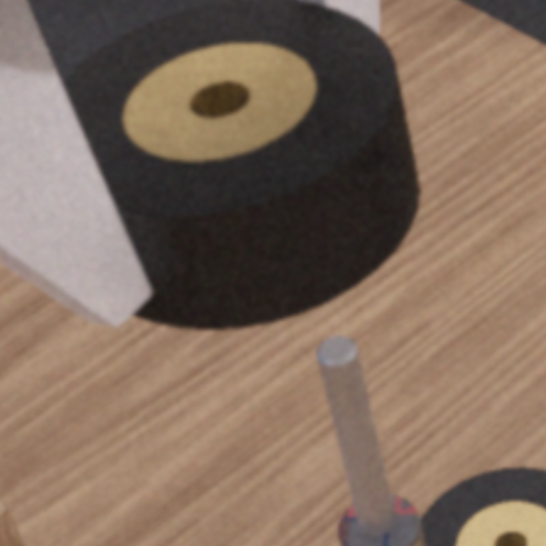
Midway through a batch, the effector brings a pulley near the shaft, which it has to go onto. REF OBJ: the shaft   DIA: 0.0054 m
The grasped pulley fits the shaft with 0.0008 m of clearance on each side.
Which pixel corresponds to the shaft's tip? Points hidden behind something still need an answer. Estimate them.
[336, 347]
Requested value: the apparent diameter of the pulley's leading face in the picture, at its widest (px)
345 px
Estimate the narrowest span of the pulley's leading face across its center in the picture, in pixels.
211 px
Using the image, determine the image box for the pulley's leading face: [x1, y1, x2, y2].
[83, 113, 421, 334]
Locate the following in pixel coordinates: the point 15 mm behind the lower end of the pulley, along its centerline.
[225, 117]
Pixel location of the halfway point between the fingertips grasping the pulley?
[246, 183]
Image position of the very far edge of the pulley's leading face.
[230, 120]
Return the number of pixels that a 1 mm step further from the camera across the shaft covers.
5.5
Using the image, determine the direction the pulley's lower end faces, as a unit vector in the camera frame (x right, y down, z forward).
[0.09, 0.75, 0.65]
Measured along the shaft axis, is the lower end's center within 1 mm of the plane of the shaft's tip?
No
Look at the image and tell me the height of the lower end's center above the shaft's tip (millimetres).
23.6 mm
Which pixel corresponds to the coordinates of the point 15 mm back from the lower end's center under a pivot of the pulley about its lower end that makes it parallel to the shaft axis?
[227, 119]
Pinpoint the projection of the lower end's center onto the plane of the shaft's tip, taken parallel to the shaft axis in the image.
[288, 352]
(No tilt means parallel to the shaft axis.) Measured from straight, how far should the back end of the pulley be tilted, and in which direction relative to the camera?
1.9°, toward the camera
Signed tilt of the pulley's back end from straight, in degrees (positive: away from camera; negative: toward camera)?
+1.9°
